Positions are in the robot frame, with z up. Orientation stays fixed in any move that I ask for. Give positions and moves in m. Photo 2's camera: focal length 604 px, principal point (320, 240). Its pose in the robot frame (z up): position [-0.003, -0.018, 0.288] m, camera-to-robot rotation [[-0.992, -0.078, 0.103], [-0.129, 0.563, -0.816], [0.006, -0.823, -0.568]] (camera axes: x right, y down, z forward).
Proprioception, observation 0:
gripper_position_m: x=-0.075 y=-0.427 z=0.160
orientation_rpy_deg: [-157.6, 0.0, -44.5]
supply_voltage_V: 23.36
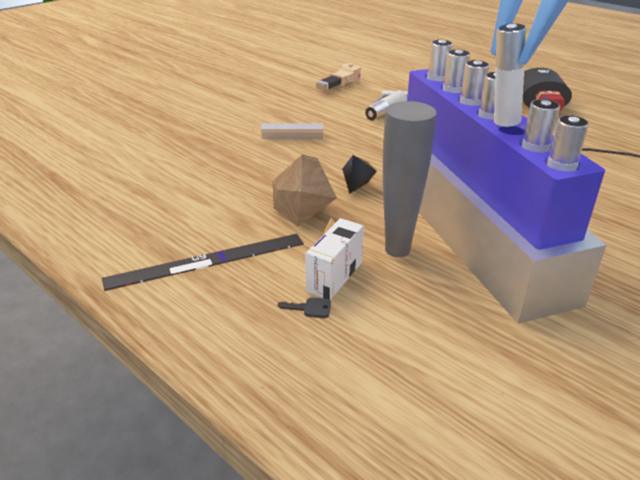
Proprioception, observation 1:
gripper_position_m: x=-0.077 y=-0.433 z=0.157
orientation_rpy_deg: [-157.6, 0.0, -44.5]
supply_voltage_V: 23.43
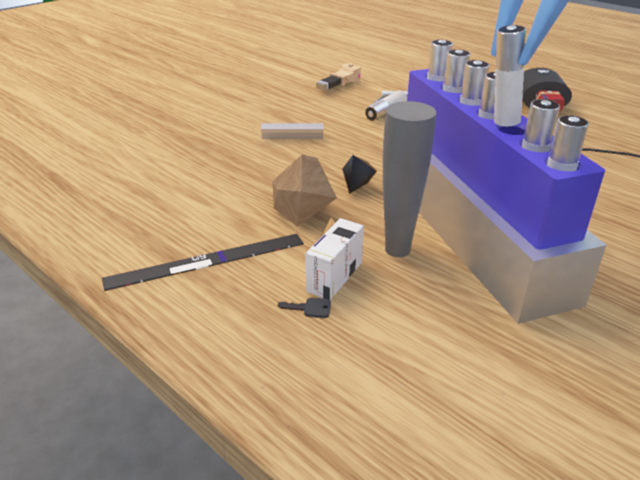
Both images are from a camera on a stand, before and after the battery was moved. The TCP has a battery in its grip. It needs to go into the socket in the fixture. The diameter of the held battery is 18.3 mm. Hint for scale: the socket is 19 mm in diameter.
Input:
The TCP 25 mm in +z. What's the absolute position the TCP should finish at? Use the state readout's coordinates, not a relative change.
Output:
x=-0.077 y=-0.433 z=0.182
